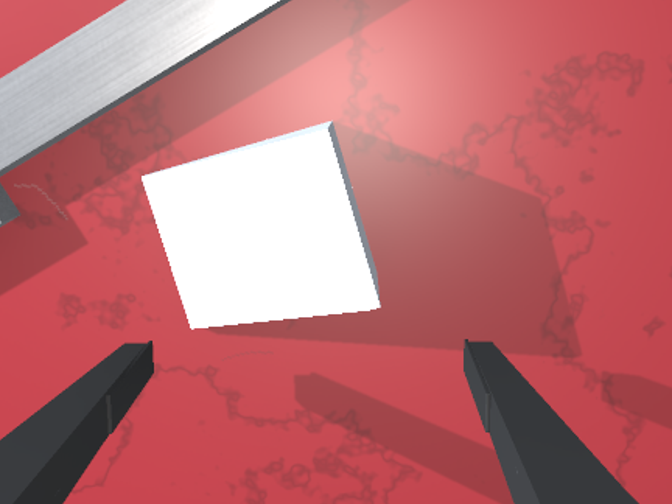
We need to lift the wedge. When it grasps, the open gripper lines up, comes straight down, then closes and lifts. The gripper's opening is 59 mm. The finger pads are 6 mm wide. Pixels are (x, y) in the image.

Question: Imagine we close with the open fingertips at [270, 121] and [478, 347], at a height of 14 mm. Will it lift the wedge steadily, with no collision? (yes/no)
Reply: no
